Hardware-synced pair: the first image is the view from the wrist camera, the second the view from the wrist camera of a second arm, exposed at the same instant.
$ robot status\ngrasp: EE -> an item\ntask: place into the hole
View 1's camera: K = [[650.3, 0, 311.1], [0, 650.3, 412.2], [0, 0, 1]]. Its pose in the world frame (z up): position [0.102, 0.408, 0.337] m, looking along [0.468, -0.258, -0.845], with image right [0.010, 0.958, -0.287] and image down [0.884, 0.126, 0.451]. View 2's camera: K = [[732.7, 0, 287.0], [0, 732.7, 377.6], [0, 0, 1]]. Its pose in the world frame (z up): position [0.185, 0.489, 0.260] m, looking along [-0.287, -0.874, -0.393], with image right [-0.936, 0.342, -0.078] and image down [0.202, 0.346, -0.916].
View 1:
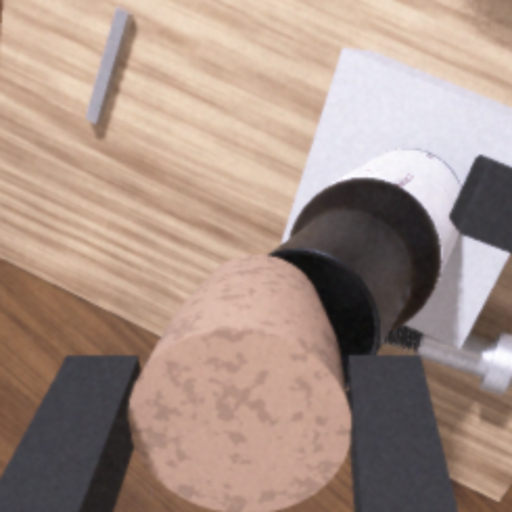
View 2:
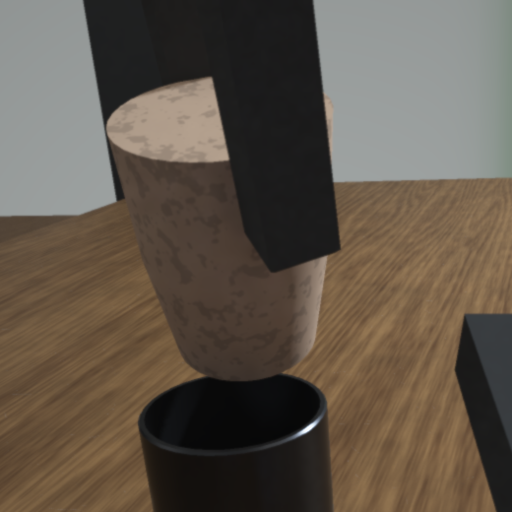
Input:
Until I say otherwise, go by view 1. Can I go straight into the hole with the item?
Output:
Not yet. Tilt the item's rear end 17° to the left and 5° toward the top of the picture, pivoting on its leading end. Move the item 6.6 mm to the right and 6.1 mm toward the bottom of the picture. Then guide it straight in.
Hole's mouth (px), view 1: (303, 326)
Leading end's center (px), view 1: (259, 314)
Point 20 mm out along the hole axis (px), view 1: (275, 359)
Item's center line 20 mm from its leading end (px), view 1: (252, 358)
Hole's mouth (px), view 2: (232, 407)
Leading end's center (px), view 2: (247, 336)
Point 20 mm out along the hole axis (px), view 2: (220, 308)
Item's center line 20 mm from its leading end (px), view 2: (236, 247)
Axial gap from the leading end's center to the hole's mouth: 11.3 mm
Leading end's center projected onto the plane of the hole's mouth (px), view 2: (252, 388)
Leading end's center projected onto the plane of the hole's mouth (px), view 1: (276, 298)
